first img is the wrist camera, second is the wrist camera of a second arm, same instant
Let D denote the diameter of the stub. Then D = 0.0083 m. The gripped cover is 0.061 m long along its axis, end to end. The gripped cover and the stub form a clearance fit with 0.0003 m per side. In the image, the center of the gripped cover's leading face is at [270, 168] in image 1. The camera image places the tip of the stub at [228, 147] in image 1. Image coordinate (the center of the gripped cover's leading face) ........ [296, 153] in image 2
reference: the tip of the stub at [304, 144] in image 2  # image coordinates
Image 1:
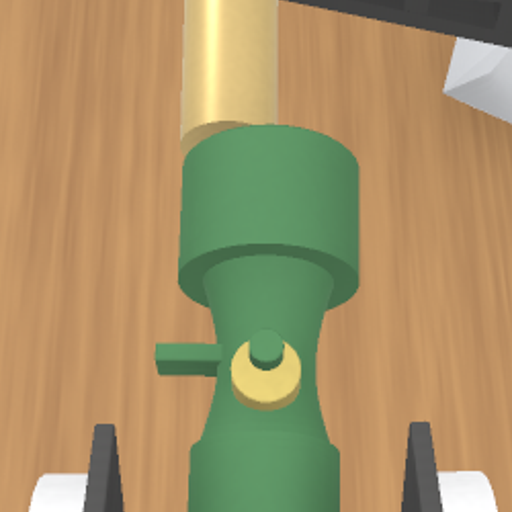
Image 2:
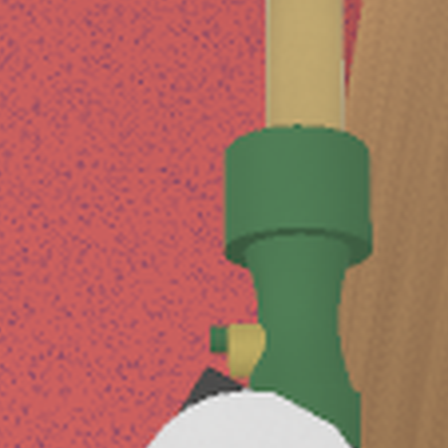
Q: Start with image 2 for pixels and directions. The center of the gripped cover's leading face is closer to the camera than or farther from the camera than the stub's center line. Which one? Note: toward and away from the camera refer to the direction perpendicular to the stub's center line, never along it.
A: Closer
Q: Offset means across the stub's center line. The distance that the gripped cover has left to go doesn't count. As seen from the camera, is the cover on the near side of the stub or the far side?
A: near
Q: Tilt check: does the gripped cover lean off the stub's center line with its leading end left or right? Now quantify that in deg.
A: Left, 0.9°
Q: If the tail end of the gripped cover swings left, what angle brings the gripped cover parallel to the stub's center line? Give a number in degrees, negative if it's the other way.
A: 0.9
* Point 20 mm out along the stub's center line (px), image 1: [224, 365]
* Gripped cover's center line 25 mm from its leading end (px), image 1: [264, 452]
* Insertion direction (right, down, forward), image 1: [0.01, -0.95, 0.31]
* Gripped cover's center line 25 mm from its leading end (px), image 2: [299, 395]
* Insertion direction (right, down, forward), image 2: [0.01, -0.97, 0.26]
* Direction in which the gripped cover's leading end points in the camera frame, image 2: [-0.01, -0.97, 0.24]
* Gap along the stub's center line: 2.5 mm
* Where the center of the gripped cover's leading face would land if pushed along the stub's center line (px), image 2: [296, 130]
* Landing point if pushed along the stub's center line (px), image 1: [271, 142]
